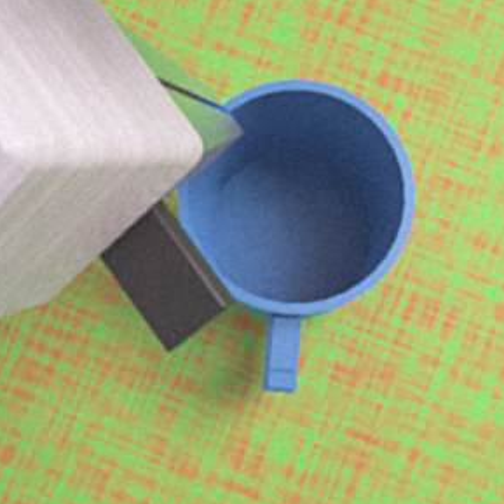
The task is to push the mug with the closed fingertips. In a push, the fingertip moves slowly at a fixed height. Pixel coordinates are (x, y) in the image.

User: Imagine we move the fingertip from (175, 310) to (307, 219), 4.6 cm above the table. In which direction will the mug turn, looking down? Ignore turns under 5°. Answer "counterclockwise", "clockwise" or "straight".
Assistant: straight
